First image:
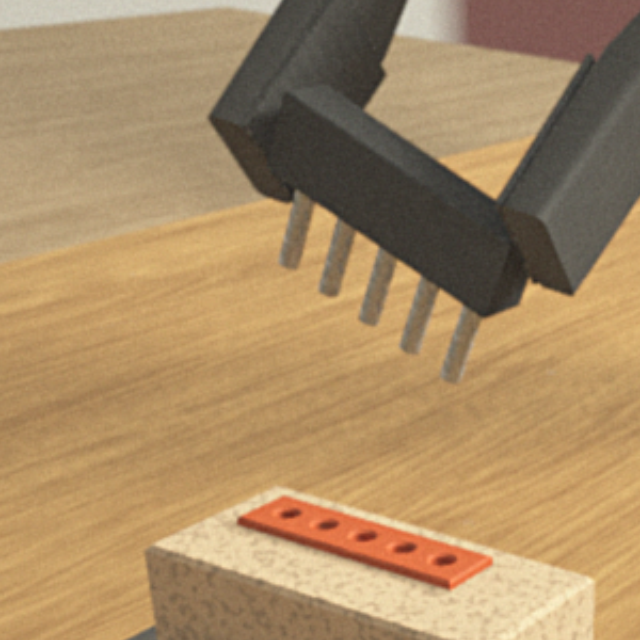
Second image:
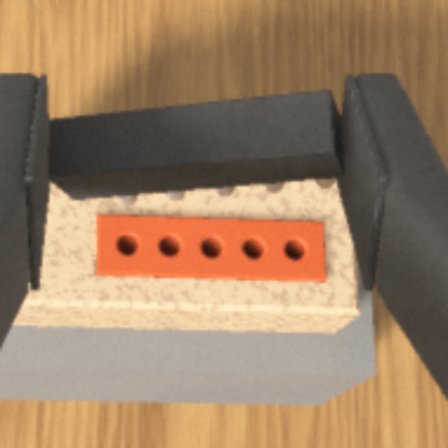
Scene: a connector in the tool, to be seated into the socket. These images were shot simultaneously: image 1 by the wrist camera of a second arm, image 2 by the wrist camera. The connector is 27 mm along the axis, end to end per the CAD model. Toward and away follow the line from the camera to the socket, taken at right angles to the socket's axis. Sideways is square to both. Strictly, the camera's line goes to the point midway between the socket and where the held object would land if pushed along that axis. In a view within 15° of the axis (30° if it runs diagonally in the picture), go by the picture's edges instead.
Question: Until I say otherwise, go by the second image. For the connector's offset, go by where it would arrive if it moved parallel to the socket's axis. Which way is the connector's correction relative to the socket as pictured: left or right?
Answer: Right
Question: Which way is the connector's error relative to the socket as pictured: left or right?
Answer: Left
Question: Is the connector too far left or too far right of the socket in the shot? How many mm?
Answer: Left, 3.2 mm
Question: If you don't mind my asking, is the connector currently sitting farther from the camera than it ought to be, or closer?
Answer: closer
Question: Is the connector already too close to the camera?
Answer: Yes
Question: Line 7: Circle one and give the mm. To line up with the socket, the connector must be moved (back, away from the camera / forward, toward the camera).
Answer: Back, away from the camera, 2.0 mm
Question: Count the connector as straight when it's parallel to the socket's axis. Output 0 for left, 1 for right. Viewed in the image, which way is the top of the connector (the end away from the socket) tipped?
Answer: 0
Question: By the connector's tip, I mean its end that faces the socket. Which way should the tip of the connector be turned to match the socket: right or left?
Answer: Left
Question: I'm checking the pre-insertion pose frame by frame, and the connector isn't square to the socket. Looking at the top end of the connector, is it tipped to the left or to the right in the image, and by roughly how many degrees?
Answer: To the left, about 18.3°
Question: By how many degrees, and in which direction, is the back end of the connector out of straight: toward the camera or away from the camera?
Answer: 11.9°, toward the camera
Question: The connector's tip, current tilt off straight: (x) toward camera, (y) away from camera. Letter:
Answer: y
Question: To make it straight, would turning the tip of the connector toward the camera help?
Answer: Yes
